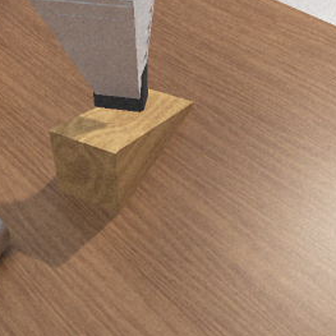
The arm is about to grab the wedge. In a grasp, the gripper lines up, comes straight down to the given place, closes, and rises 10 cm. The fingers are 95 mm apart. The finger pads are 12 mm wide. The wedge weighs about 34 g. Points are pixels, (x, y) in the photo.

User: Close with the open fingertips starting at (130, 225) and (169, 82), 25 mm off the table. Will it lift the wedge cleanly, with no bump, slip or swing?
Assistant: No
